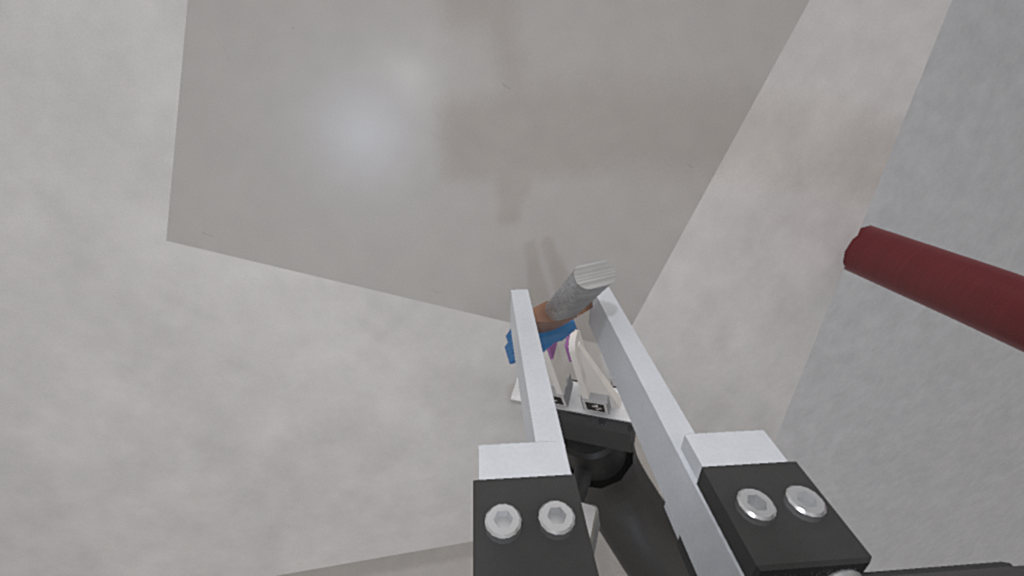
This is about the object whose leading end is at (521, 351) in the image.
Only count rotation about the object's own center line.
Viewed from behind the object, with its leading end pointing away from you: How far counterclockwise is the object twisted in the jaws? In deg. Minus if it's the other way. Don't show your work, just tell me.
14
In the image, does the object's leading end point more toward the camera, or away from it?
away
